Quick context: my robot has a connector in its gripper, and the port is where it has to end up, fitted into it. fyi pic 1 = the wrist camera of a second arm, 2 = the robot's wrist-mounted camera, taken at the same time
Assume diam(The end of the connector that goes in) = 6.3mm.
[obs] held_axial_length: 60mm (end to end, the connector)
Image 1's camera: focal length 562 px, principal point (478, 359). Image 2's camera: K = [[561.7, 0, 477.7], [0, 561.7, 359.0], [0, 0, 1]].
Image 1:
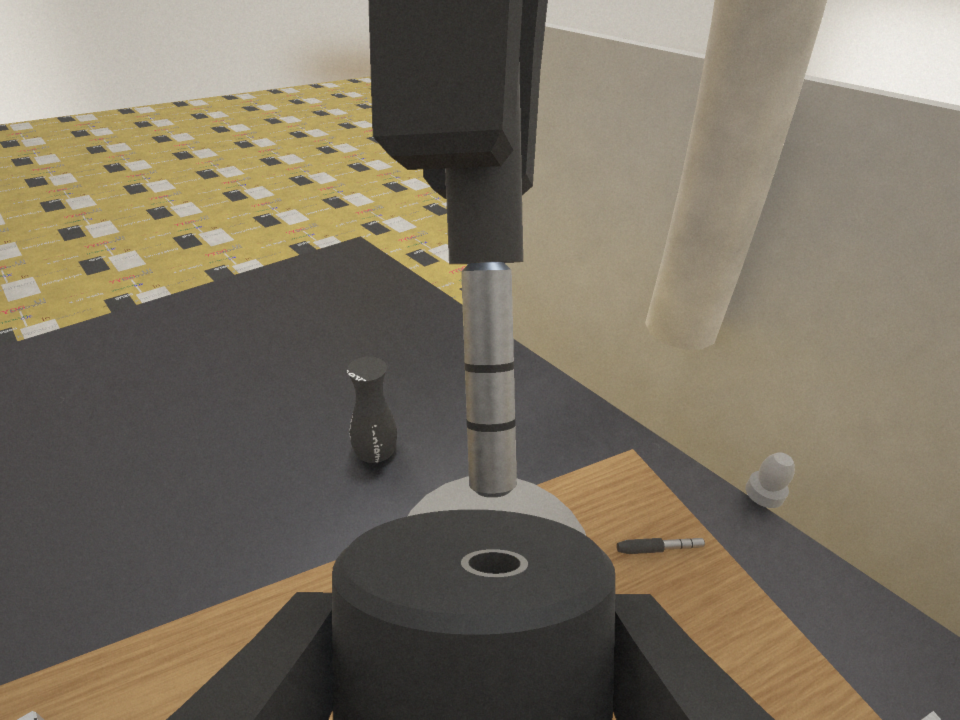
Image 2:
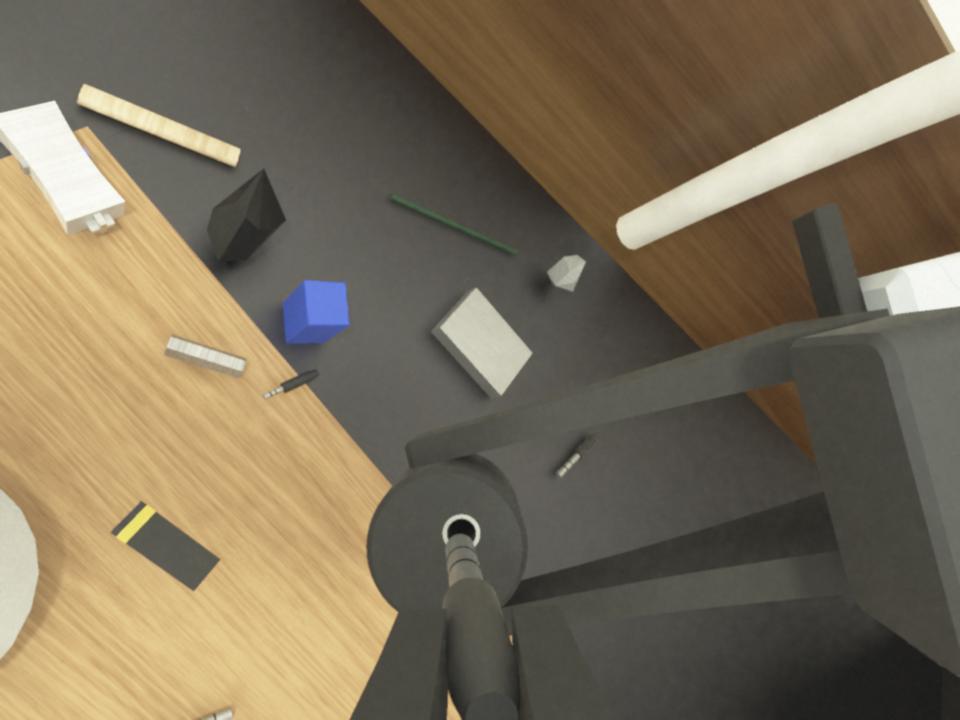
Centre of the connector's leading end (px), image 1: (493, 491)
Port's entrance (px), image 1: (494, 562)
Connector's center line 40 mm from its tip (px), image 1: (483, 180)
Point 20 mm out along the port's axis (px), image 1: (495, 414)
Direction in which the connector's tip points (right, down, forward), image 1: [0.03, 0.99, 0.14]
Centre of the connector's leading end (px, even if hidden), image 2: (459, 547)
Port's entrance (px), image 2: (461, 533)
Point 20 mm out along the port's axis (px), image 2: (458, 561)
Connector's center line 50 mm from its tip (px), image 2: (482, 669)
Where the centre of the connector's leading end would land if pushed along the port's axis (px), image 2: (461, 534)
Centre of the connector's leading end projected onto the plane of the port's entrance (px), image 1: (492, 562)

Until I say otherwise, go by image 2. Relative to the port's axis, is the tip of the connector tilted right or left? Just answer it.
Left

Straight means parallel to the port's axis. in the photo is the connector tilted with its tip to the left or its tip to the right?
left

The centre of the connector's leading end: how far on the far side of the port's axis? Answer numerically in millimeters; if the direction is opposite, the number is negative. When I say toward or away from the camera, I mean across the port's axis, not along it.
0.3

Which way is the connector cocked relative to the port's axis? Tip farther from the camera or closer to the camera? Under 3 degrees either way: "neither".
neither
